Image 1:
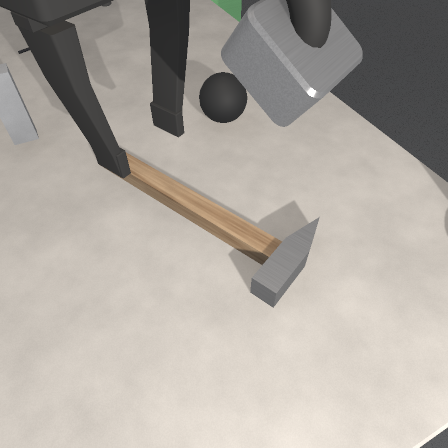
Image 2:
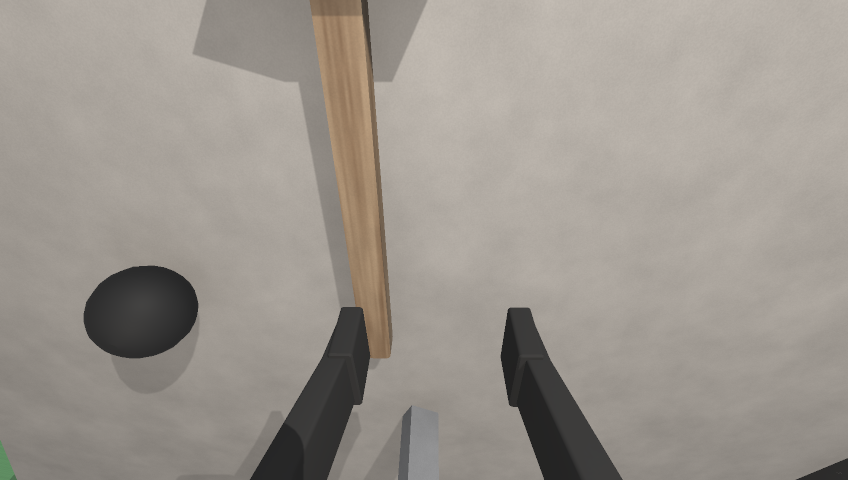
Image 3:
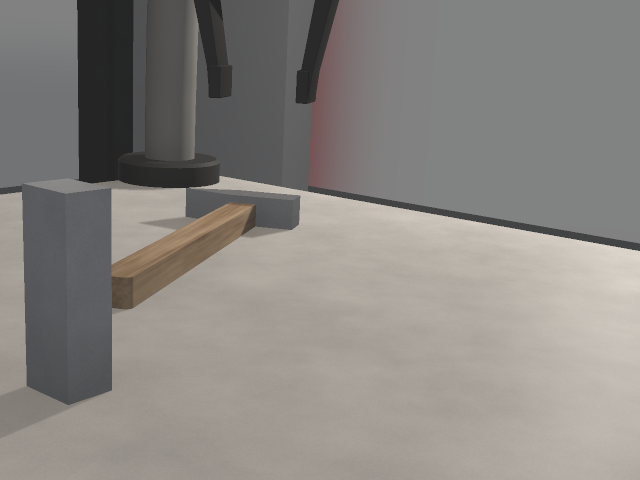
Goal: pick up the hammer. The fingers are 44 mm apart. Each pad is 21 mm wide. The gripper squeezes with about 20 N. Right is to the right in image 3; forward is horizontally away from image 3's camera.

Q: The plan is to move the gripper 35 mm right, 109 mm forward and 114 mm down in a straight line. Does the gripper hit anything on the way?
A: Yes
